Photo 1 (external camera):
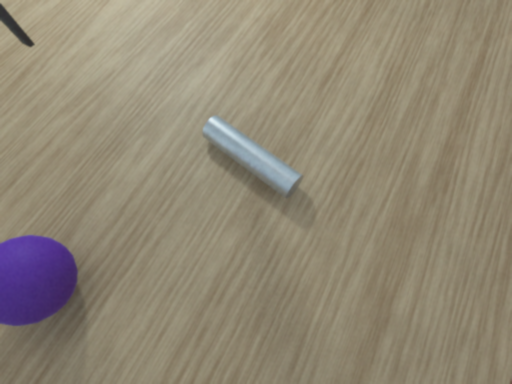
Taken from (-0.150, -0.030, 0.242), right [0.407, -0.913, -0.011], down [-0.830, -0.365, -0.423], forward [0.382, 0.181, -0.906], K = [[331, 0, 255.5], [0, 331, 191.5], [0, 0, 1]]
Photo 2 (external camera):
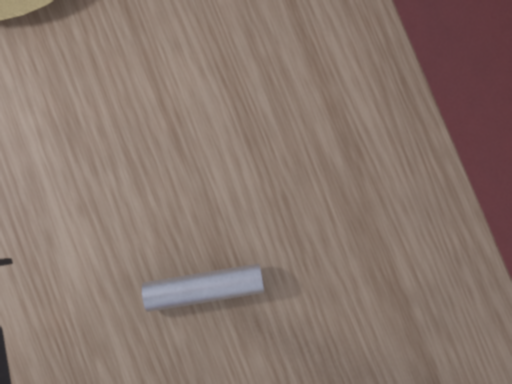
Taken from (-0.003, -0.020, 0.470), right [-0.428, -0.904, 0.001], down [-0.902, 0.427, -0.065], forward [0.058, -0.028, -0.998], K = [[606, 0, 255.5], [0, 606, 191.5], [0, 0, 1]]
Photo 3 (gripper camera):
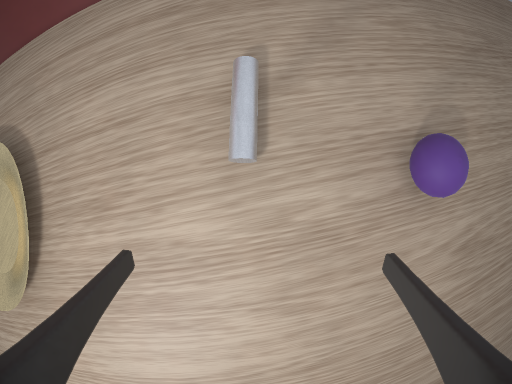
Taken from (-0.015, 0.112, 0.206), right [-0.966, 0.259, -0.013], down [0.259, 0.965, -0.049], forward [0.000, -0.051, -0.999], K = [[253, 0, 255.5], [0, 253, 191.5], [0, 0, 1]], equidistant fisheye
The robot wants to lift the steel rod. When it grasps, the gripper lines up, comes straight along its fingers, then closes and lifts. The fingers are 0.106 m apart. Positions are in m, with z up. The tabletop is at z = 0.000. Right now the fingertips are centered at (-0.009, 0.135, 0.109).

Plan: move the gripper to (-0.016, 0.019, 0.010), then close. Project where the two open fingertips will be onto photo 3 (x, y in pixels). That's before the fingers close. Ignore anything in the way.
(170, 99) and (294, 97)

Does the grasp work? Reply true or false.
true
